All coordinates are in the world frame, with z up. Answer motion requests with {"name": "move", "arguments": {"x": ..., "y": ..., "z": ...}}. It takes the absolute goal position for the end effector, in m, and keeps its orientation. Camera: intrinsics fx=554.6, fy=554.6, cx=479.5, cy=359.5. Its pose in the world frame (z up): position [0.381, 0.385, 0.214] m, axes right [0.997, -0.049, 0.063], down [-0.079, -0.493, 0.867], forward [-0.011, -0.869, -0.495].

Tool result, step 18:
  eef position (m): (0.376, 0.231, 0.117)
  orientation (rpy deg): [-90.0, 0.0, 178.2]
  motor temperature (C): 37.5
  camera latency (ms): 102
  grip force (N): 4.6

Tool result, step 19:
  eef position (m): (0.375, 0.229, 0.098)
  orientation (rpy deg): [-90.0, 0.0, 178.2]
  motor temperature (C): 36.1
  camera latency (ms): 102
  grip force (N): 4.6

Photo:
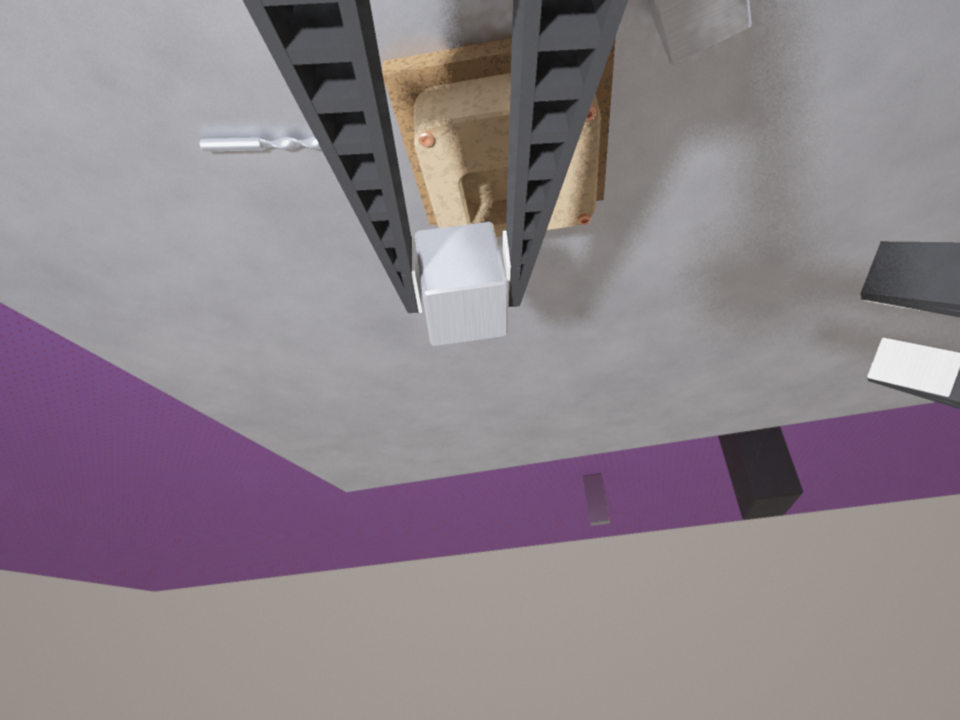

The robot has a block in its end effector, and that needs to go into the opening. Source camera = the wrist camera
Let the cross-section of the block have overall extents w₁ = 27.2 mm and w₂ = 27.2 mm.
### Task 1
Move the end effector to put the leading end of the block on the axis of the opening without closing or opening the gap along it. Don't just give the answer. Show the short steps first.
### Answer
Now at (0.375, 0.229, 0.098)
Move by (0.021, -0.023, 0.000)
x: 0.375 + 0.021 = 0.396
y: 0.229 - 0.023 = 0.206
z: 0.098 + 0.000 = 0.098
So: {"name": "move", "arguments": {"x": 0.396, "y": 0.206, "z": 0.098}}
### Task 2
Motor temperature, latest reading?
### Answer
36.1 C
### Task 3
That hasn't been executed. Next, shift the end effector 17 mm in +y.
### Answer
{"name": "move", "arguments": {"x": 0.375, "y": 0.246, "z": 0.098}}
